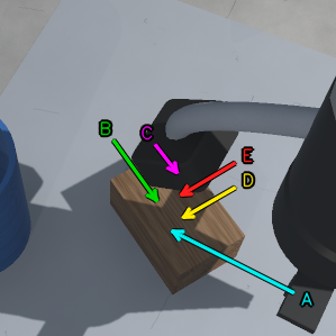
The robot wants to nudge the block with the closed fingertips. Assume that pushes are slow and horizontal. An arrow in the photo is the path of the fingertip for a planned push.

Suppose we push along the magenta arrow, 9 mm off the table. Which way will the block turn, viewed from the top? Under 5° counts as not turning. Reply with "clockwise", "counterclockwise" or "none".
clockwise
